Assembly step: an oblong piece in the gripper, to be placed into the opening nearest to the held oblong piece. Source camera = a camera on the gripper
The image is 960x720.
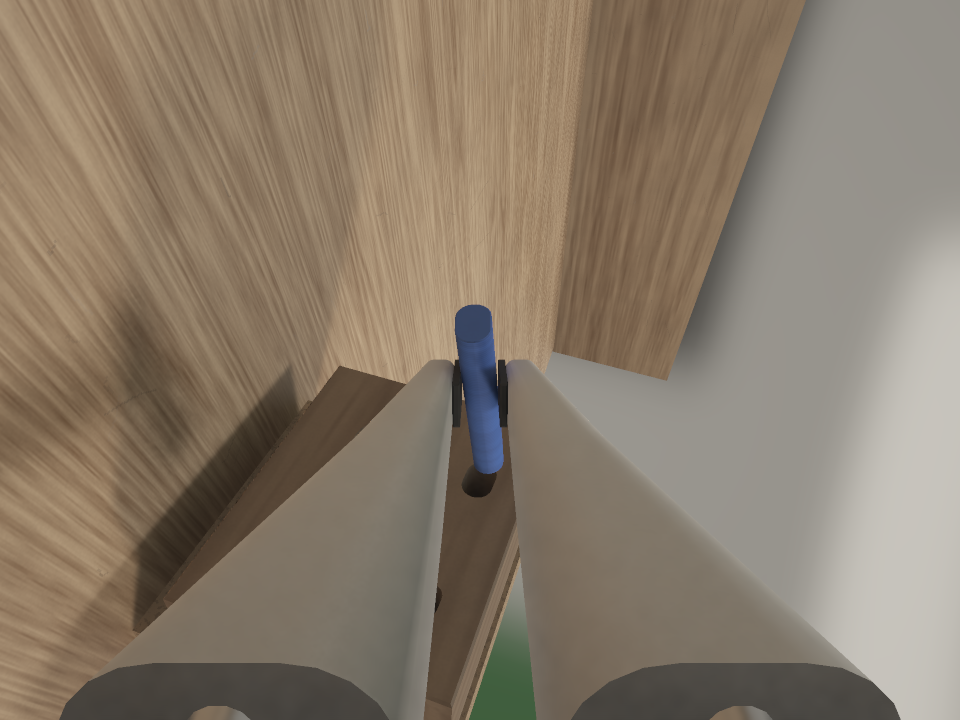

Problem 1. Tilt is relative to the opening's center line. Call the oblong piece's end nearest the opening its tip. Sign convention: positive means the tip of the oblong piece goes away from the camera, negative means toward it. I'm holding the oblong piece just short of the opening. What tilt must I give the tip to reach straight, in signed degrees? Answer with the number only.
-6
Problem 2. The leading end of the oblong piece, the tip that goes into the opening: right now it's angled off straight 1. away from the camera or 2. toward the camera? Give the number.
1
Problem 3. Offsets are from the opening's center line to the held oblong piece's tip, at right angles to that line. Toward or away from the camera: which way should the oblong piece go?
Away from the camera
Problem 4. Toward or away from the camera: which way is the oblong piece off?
Toward the camera
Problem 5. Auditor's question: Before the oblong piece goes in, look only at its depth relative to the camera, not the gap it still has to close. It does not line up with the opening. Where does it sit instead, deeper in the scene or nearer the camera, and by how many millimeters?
Nearer the camera, 3.3 mm
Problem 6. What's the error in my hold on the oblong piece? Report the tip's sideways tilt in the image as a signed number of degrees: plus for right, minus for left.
7°
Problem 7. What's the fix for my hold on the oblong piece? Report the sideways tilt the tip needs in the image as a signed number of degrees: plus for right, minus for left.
-7°
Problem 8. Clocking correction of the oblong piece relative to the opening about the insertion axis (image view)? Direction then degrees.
CW 19 deg
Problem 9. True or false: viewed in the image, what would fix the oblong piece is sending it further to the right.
False
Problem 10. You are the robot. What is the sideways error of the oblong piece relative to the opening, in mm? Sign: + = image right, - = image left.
+1.9 mm
